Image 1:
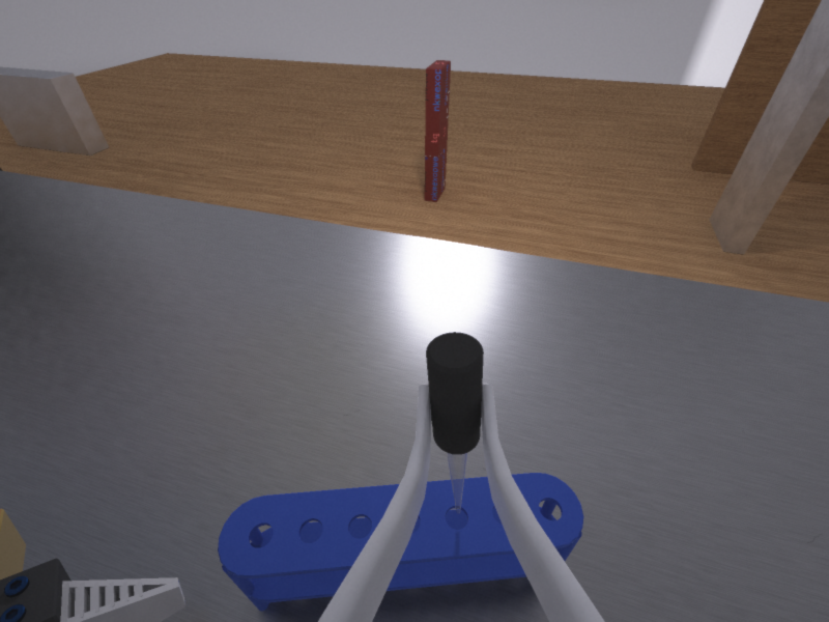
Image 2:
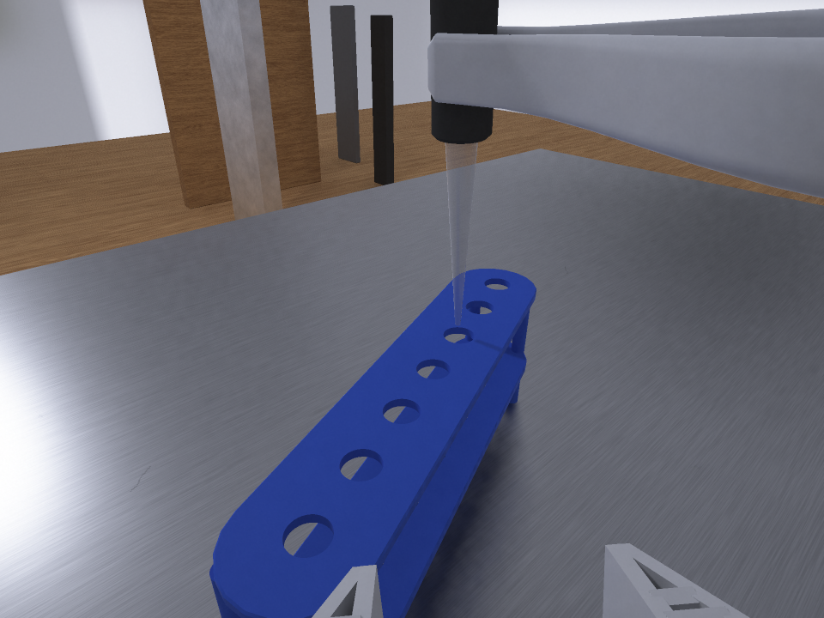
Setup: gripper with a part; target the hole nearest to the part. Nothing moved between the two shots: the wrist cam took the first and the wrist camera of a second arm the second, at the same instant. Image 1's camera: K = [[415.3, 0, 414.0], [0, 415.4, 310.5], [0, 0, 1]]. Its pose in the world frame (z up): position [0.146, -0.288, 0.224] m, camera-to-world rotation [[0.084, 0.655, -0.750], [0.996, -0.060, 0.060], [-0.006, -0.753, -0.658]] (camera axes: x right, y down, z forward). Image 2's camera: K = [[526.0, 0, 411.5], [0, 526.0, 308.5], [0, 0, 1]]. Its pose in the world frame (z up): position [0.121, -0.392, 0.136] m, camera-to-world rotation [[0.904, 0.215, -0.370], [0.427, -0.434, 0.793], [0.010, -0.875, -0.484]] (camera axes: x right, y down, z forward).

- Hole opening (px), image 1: (456, 517)
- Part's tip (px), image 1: (458, 511)
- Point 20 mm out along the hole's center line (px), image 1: (460, 494)
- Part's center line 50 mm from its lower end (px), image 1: (456, 441)
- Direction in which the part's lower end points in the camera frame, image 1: [0.08, 0.75, 0.65]
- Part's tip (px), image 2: (457, 324)
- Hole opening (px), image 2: (458, 335)
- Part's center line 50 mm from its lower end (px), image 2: (461, 153)
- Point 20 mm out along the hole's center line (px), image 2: (462, 273)
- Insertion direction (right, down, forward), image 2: [-0.01, 0.87, 0.48]
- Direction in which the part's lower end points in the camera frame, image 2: [0.03, 0.84, 0.54]
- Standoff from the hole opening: 3.3 mm
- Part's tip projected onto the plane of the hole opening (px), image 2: (457, 333)
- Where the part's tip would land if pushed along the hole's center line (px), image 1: (457, 515)
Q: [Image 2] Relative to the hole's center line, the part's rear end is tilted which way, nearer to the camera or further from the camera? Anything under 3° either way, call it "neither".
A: Nearer
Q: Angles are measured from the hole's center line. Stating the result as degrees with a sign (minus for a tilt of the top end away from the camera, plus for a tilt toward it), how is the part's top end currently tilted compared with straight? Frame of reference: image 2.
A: +4°
